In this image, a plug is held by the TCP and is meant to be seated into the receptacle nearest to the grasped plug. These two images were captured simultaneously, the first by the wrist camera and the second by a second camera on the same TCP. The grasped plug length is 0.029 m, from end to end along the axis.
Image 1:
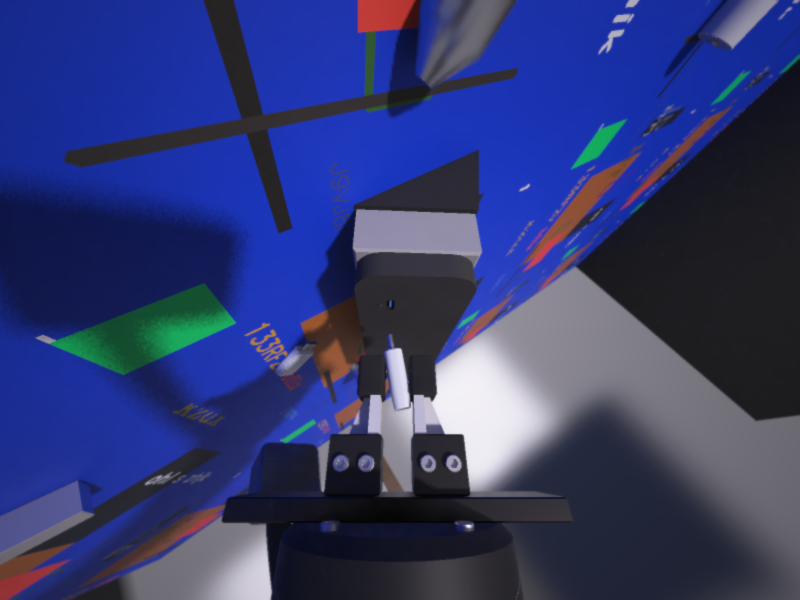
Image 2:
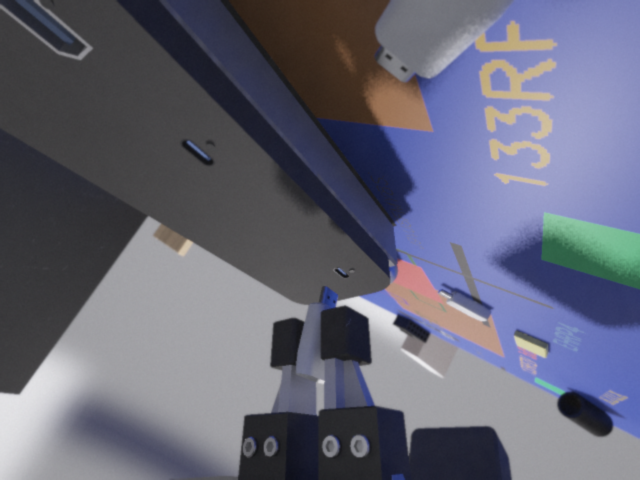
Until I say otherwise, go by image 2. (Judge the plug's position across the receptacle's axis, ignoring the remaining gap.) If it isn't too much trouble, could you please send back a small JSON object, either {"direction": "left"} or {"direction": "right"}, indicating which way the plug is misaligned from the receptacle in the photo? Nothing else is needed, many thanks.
{"direction": "left"}

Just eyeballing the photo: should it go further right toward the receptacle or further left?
It should go further right.

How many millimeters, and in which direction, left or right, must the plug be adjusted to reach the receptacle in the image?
4.2 mm, right

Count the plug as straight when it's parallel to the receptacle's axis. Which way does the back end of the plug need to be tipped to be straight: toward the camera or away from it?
The back end needs to be tipped toward the camera.

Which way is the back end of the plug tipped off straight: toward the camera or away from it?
The back end is tipped away from the camera.

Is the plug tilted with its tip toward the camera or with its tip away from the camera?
It's tilted 3° with its tip toward the camera.

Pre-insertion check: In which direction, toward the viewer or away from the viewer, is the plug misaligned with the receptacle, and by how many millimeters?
Toward the viewer, 7.3 mm

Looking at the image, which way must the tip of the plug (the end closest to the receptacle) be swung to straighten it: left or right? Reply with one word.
left
